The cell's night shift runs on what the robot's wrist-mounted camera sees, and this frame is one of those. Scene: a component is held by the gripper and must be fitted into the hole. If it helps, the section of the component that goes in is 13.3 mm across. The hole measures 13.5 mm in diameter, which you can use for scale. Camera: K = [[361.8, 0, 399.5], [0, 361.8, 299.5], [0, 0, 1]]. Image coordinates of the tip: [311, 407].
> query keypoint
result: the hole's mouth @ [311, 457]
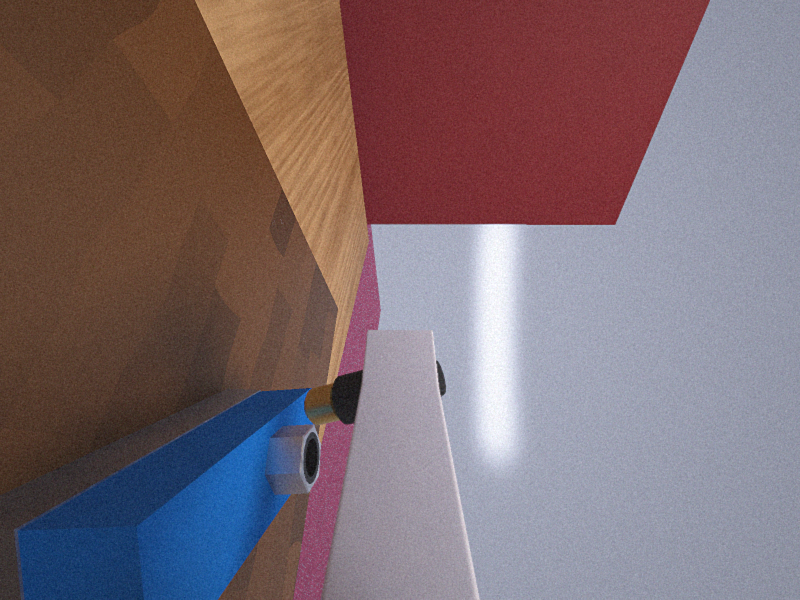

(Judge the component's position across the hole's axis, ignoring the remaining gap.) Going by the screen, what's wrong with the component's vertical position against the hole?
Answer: It's high

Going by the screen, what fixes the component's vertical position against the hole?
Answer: Bring it lower

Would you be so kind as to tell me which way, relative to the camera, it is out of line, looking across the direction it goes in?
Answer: Toward the camera

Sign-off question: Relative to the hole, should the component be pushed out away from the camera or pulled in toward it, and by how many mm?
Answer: Out away from the camera, 11 mm

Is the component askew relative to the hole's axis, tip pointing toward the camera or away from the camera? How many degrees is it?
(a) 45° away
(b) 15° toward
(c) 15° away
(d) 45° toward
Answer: c

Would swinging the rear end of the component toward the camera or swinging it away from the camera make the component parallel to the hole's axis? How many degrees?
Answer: away, 15°

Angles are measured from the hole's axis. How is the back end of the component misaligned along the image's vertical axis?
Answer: Tilted up

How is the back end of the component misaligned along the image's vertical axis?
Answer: Tilted up
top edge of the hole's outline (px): [312, 438]
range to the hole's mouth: 15.3 cm
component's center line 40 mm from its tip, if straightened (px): [420, 400]
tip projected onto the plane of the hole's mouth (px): [302, 408]
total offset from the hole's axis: 21 mm
